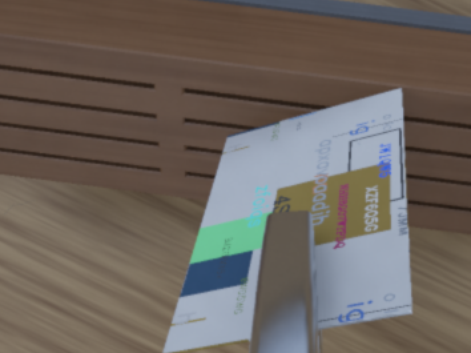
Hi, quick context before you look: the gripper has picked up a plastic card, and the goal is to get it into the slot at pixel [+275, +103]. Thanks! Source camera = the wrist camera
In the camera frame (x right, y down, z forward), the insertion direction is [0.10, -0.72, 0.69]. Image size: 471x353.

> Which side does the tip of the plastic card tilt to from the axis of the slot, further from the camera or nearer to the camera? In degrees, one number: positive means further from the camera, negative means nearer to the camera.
3

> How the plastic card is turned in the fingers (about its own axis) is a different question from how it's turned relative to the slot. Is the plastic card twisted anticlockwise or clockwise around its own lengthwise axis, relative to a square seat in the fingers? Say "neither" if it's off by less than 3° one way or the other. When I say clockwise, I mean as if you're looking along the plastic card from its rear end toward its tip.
anticlockwise

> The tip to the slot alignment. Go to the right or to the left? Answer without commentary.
left

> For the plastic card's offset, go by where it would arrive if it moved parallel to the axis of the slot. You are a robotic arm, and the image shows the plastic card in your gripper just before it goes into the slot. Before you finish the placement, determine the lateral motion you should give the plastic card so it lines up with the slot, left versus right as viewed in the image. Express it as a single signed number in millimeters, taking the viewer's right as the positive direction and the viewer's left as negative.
-10.8 mm

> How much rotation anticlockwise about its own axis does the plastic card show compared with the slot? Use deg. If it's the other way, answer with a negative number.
25

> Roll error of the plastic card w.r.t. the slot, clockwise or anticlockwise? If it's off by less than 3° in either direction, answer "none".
anticlockwise

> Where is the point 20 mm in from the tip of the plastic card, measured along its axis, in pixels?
x=306, y=152

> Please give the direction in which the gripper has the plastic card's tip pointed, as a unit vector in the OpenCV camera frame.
[0.09, -0.68, 0.73]

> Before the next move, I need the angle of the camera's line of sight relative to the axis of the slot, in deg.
33

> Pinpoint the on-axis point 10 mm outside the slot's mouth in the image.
x=271, y=122

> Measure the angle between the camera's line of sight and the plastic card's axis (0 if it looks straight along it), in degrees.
31
